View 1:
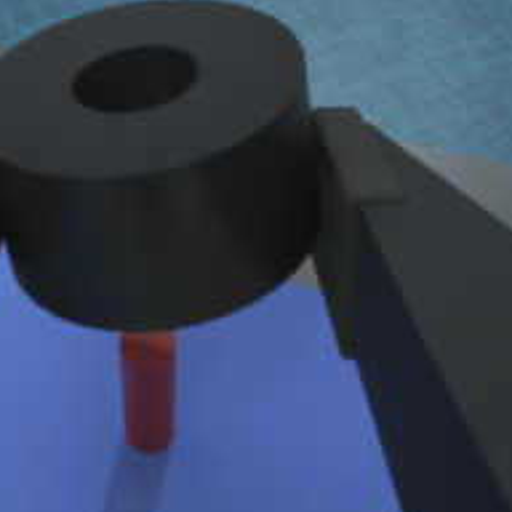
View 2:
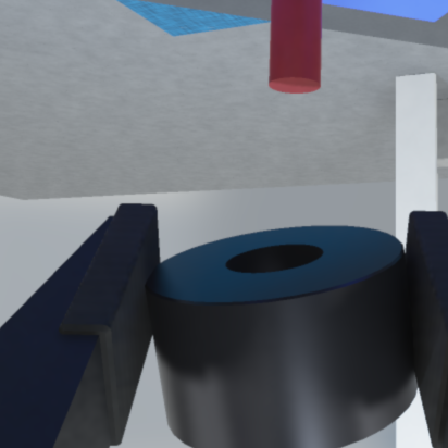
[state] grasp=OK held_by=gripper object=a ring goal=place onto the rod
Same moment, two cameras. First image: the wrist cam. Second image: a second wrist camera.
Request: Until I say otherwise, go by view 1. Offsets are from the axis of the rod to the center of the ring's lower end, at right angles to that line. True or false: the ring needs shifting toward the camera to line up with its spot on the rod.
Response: True
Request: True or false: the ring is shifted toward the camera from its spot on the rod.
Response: False
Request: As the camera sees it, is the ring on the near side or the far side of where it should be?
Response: the far side
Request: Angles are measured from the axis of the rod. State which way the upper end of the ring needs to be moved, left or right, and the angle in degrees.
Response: Right, 8 degrees
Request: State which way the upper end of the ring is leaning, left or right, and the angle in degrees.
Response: Left, 8 degrees
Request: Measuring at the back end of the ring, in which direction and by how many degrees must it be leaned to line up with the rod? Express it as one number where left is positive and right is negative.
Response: -8°
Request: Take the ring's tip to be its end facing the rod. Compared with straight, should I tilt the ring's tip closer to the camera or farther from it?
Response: Farther from the camera.
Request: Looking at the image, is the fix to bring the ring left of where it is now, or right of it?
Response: The fix is to bring it left.
